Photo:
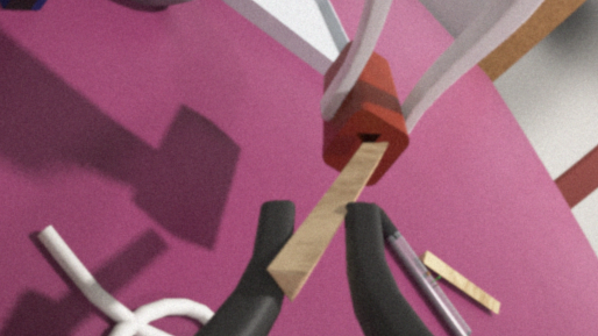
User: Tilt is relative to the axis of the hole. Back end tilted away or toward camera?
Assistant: toward

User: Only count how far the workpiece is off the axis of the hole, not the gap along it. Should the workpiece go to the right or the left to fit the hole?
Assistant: It should go to the left.

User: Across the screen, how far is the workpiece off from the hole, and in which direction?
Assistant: 2.2 mm to the right

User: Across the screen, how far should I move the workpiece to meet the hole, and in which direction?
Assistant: 2.2 mm to the left

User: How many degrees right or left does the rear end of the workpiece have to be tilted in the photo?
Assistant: 13.6° right.

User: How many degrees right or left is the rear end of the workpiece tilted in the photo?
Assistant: 13.6° left.

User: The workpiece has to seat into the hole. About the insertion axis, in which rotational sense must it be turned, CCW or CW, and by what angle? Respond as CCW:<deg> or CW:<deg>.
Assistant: CW:10.6

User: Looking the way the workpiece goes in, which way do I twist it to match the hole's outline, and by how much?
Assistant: Clockwise, 10.6°

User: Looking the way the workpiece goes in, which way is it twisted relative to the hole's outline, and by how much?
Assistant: Counterclockwise, 10.6°
